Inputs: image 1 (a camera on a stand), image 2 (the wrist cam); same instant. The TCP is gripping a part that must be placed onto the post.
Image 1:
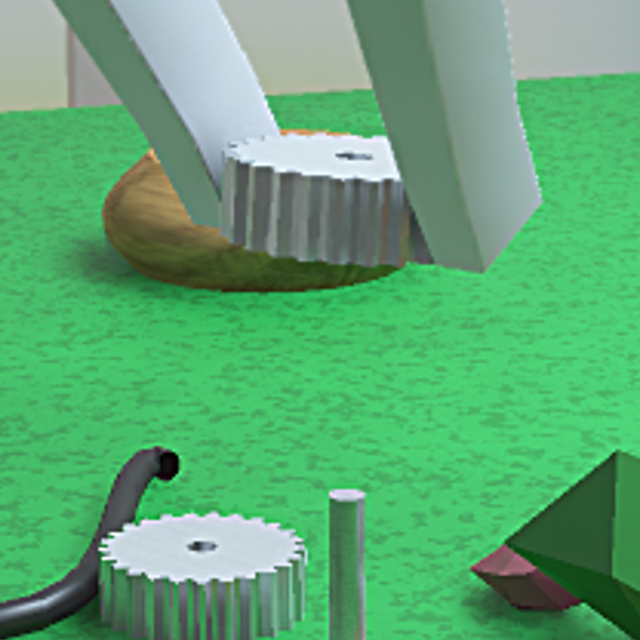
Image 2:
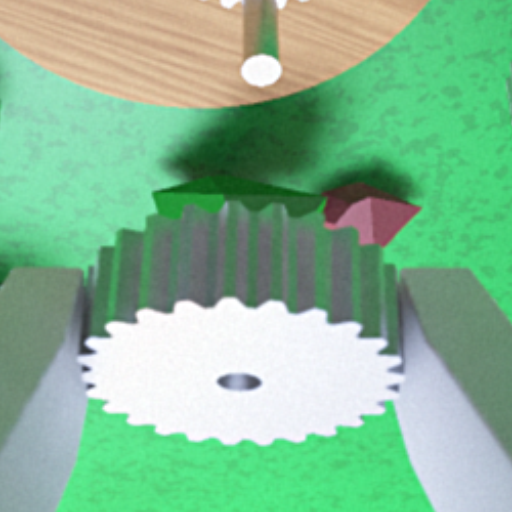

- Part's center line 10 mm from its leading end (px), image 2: (239, 363)
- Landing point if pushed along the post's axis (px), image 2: (240, 57)
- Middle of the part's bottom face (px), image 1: (349, 238)
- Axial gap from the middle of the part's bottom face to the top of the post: 42 mm
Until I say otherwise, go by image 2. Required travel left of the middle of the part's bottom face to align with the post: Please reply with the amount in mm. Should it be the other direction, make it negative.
-3
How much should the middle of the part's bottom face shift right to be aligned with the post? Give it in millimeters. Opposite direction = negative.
3
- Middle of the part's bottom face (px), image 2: (242, 292)
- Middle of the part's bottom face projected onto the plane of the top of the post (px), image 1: (351, 502)
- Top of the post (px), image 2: (261, 70)
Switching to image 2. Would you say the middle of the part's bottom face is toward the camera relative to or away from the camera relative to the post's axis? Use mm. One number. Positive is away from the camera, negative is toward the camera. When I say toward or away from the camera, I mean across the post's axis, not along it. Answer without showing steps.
-3
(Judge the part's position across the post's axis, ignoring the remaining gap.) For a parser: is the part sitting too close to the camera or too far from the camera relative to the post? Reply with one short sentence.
It is too close to the camera.
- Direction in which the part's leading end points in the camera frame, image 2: [0.04, -0.89, 0.45]
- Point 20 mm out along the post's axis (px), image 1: (345, 370)
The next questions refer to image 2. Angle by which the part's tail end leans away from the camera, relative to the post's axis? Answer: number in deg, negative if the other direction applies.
3
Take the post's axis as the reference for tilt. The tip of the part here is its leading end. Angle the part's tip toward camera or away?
away
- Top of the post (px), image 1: (346, 494)
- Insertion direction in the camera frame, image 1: [0.02, 0.99, 0.16]
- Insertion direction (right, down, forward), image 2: [0.01, -0.87, 0.50]
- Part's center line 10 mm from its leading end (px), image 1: (353, 173)
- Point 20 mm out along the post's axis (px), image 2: (263, 174)
